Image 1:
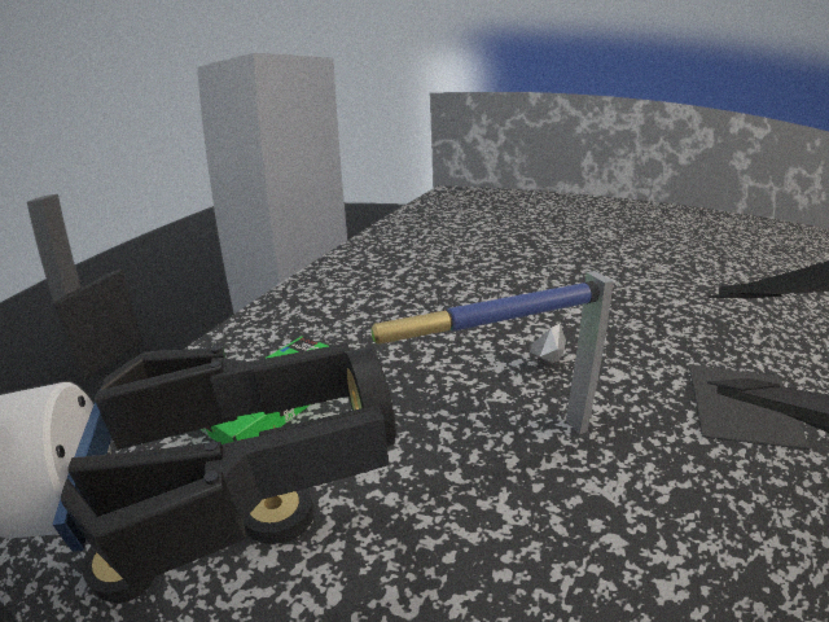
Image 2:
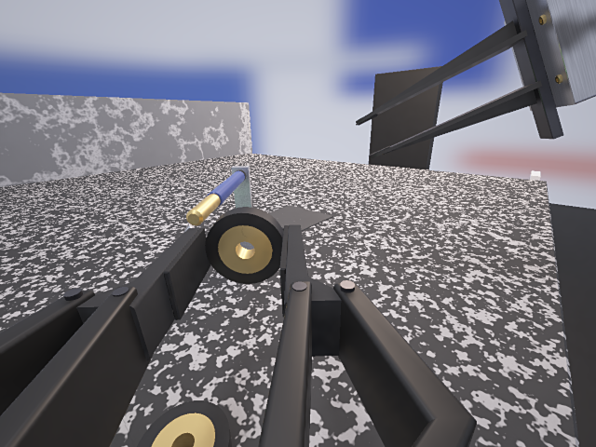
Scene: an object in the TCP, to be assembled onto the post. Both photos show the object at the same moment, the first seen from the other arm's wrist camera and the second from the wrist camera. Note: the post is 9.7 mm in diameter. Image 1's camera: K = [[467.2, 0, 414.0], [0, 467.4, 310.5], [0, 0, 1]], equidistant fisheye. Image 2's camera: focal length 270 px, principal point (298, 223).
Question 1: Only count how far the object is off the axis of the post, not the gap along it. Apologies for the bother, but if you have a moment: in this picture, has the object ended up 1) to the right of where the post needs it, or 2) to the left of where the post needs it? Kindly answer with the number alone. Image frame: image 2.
1
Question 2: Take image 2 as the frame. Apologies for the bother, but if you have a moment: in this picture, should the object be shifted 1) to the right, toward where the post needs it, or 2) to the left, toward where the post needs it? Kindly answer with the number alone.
2
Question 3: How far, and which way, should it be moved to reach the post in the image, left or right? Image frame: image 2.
31.4 mm left
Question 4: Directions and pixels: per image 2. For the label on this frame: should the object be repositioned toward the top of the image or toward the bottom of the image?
Top
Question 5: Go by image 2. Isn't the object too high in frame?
No
